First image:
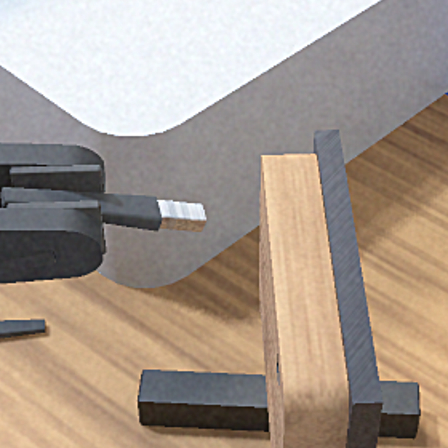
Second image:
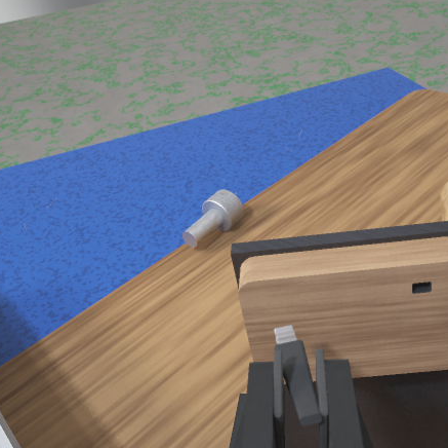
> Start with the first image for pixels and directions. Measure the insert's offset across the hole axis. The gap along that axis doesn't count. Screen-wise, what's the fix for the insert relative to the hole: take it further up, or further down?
Take it further down on the screen.
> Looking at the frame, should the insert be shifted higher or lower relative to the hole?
Lower
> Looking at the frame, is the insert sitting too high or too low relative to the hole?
Too high
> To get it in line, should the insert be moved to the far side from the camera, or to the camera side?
To the camera side, 23.6 mm.
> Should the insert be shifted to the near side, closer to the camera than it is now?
Yes
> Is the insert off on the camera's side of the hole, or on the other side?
the other side
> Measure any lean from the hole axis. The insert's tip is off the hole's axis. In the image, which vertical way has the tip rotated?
Down
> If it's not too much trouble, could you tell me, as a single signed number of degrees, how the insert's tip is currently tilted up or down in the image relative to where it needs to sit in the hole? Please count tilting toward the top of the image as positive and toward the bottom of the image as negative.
-6°
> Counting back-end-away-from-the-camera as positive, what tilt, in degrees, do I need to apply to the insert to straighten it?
22 degrees
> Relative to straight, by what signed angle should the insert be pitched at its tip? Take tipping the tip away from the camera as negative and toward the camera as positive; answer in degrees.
+22°
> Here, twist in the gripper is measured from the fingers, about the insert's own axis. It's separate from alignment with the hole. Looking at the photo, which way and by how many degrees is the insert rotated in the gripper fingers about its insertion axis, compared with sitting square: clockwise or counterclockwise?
counterclockwise, 7°
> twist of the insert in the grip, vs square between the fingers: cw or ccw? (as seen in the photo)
ccw
